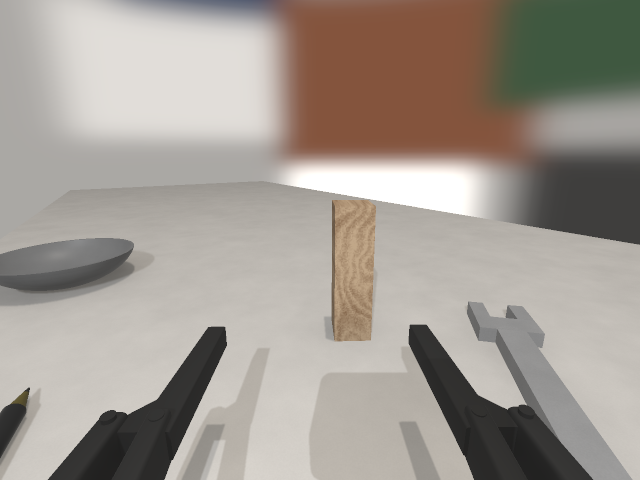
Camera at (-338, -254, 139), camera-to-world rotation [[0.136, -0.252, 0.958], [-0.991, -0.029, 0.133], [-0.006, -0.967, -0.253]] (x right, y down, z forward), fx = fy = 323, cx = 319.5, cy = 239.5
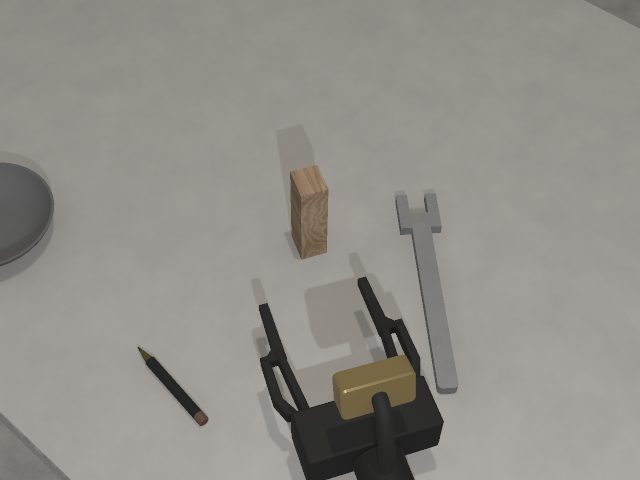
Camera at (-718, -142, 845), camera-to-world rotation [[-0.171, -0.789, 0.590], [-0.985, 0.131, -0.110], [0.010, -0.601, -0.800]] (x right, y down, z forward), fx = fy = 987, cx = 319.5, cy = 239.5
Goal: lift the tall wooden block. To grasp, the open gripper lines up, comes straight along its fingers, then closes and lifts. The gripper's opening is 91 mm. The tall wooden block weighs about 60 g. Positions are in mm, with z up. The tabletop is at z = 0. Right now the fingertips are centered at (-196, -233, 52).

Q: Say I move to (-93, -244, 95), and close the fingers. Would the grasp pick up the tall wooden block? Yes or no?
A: Yes

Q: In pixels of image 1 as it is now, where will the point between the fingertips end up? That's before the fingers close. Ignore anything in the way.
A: (350, 215)
